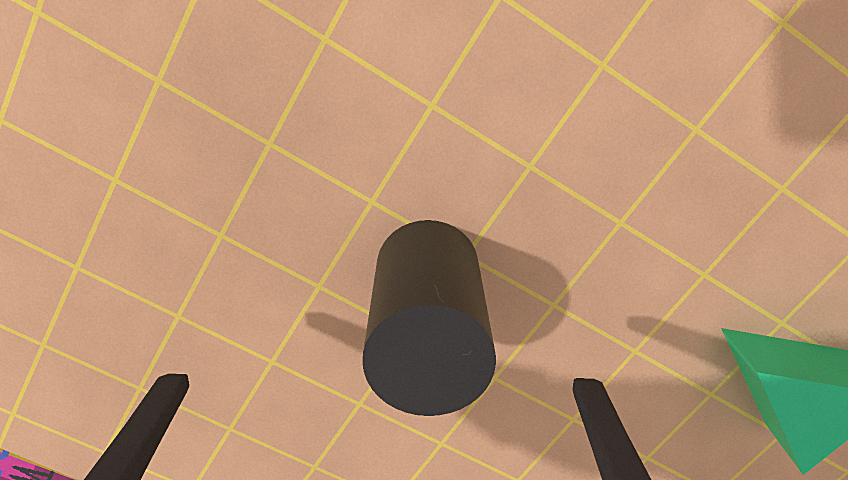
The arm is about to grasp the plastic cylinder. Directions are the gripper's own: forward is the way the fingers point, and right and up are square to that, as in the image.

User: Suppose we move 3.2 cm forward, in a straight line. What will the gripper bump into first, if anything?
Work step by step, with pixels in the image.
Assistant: Path of the gripper's tip: (381, 382) to (388, 311)
Height above the table: 4.7 cm to 1.5 cm
Nothing is in the way.
Answer: Nothing

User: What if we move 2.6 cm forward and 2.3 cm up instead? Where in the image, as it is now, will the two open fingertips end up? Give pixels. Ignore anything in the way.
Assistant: (211, 243) and (560, 247)
